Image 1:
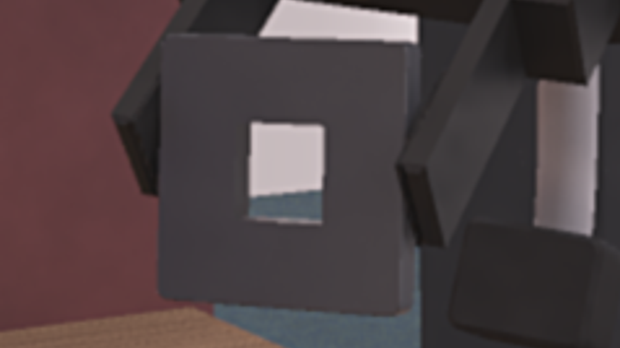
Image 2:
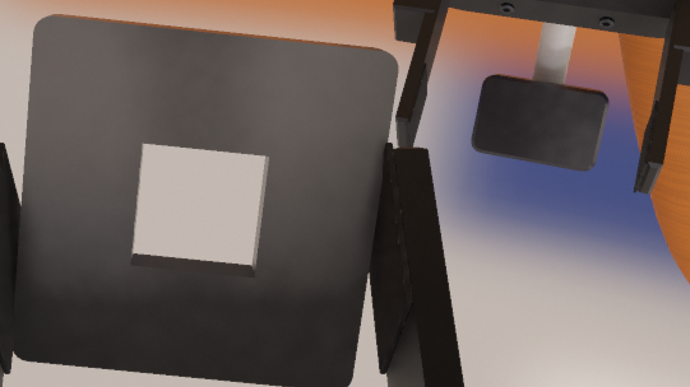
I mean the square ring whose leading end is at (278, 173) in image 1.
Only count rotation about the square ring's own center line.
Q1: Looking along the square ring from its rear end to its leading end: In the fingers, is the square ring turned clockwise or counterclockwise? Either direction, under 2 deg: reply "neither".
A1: Clockwise
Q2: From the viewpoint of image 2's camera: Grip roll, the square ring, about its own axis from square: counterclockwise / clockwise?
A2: Clockwise
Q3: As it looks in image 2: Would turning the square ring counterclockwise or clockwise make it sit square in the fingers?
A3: Counterclockwise
